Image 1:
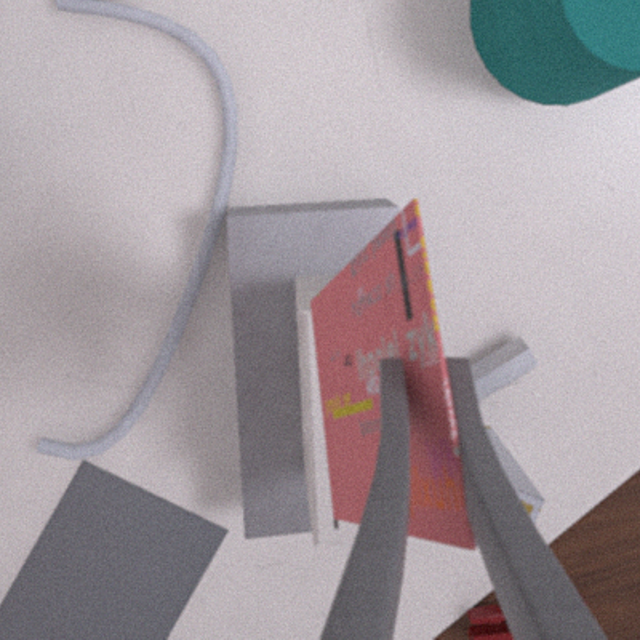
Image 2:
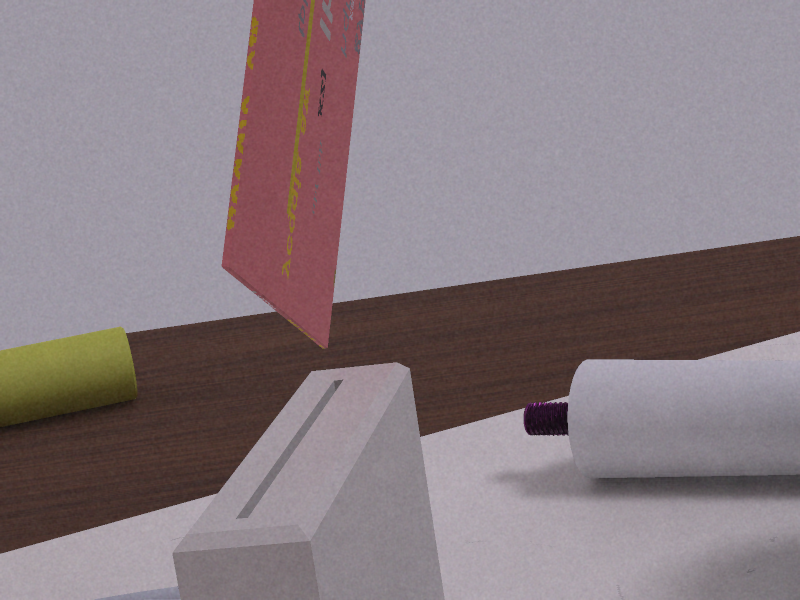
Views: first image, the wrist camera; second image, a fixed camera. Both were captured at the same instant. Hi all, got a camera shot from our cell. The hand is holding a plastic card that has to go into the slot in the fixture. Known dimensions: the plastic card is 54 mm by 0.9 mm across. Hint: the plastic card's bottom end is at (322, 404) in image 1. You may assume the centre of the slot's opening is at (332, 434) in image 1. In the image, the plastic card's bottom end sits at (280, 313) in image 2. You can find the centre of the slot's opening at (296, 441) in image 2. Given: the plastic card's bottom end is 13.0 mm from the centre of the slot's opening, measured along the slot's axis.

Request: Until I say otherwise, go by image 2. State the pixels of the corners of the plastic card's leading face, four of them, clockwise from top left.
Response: (224, 270), (232, 271), (325, 347), (319, 346)
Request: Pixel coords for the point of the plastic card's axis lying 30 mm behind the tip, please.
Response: (306, 87)
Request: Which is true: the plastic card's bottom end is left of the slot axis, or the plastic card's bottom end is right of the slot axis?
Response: Right
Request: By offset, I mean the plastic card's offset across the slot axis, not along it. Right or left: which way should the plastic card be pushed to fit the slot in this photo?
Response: It should be pushed to the left.
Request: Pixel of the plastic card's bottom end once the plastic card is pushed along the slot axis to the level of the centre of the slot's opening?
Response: (296, 410)
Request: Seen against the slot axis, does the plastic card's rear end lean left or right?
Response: Right
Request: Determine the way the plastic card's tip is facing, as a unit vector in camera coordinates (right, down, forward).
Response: [-0.10, 0.98, -0.19]
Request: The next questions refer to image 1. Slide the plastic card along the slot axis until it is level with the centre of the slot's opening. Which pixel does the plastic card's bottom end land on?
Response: (318, 386)
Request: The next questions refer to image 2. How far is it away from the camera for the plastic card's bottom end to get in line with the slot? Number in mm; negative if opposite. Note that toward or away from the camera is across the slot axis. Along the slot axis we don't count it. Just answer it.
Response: -14
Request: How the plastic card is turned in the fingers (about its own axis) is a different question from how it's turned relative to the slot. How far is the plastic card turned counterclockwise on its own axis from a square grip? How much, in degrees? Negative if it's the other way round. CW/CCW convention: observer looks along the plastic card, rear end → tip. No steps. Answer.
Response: 6.6
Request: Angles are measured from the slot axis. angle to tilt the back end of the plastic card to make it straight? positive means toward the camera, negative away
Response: +21.6°
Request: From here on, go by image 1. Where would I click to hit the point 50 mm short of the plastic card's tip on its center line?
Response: (377, 384)
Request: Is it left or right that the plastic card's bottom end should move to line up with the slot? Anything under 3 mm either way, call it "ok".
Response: ok
